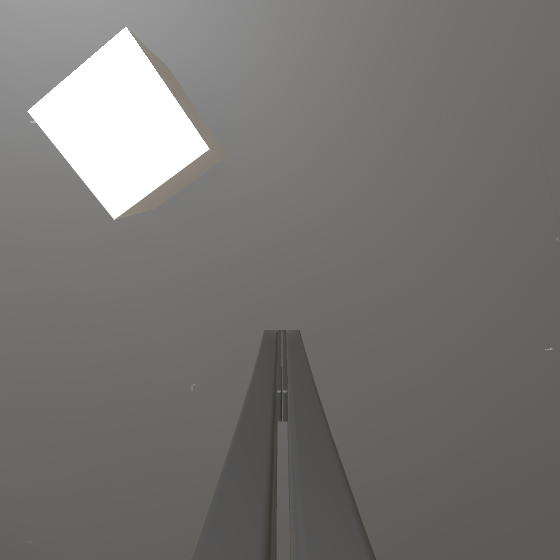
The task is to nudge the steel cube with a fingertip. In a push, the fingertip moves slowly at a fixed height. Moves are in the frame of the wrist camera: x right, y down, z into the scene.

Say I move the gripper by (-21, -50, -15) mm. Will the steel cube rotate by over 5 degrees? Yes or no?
Yes

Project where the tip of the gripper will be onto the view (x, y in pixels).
(196, 149)

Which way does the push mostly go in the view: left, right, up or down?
up
